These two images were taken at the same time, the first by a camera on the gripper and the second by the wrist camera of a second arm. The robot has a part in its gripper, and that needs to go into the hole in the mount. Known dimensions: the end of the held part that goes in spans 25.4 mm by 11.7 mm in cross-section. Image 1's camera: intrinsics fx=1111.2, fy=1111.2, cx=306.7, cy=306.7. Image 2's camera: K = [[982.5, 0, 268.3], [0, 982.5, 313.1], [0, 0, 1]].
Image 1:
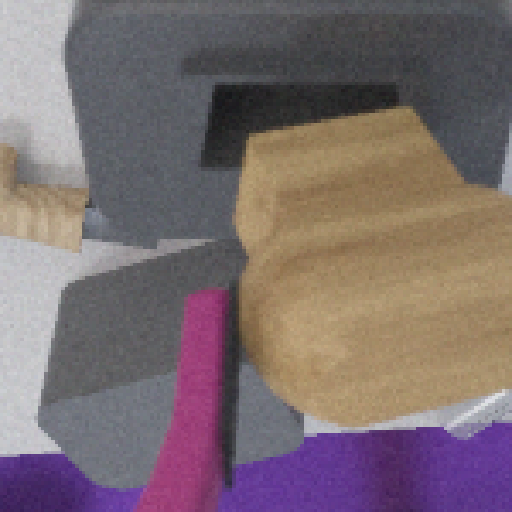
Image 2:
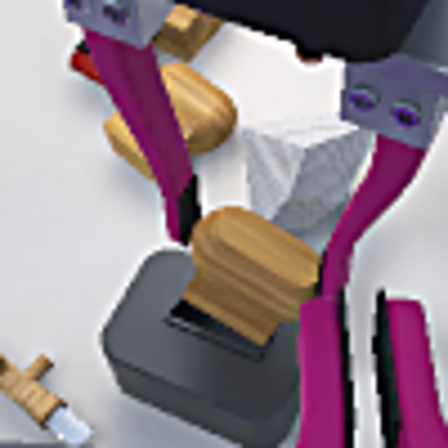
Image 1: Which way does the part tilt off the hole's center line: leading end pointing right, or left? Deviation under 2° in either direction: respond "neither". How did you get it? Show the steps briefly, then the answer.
Leading end at (327, 158)
30 mm back along its center line: (421, 318)
If it were straight, that would be at (331, 347)
The difference has a component of 89.9 px right
At about 9.55 px/mm, that's 89.9 / 9.55 = 9.4 mm
Its tail end leans asin(9.4 / 30) = 18° that way, so its leading end points left
Answer: left
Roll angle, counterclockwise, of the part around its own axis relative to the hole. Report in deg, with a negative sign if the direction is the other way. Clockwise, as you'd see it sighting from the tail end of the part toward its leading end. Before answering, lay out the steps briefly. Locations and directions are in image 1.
Across its leading end, its midline runs from (236, 176) to (416, 141)
Matched to the hole, that would run from (236, 177) to (416, 140)
So it's rolled about 1° clockwise
Answer: -1
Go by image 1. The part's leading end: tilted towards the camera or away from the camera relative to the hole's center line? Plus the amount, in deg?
away, 5°
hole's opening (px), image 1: (305, 128)
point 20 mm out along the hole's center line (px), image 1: (305, 239)
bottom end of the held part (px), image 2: (230, 306)
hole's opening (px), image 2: (222, 313)
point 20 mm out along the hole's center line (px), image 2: (217, 279)
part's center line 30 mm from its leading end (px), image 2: (262, 259)
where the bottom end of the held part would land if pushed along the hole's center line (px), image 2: (232, 316)
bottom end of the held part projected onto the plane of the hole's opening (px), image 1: (327, 126)
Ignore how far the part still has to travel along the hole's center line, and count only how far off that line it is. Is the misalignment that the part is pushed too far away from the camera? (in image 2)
No
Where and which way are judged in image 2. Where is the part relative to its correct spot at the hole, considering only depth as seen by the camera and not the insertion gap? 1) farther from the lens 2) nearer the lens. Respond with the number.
2
